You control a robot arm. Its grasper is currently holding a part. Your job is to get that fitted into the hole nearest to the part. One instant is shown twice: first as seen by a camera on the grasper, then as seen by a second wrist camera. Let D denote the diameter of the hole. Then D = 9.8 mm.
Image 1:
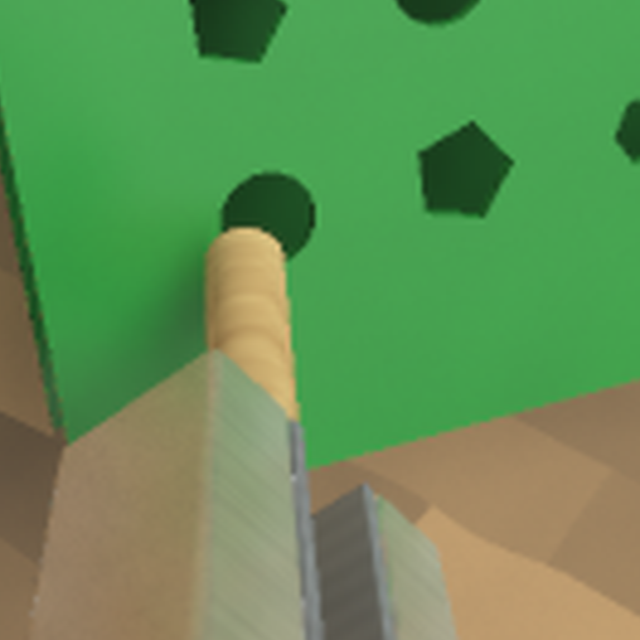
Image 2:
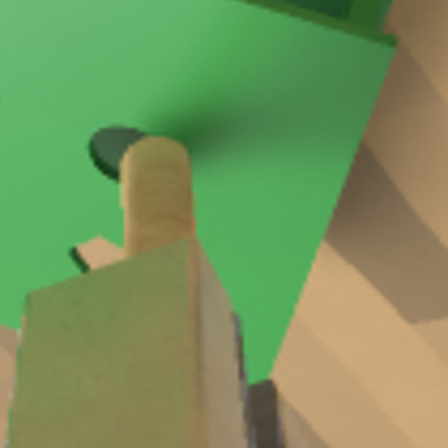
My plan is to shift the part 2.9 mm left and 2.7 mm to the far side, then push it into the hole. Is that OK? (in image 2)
Not yet. Swing the part's tail end 14° left and 16° to the far side, pivoting on its tip. Then make that move, and guide it straight in.
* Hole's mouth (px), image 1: (267, 220)
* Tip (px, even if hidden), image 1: (244, 254)
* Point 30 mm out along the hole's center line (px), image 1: (372, 339)
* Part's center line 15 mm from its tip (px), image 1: (249, 355)
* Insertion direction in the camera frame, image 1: [-0.23, -0.22, 0.95]
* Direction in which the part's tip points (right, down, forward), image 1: [-0.01, -0.48, 0.87]
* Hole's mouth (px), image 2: (129, 157)
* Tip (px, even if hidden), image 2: (156, 159)
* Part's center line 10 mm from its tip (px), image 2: (158, 216)
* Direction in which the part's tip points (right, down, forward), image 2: [-0.01, -0.48, 0.87]
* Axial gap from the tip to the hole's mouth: 1.2 mm
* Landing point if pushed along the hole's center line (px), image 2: (159, 152)
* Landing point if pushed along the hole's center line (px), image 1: (241, 250)
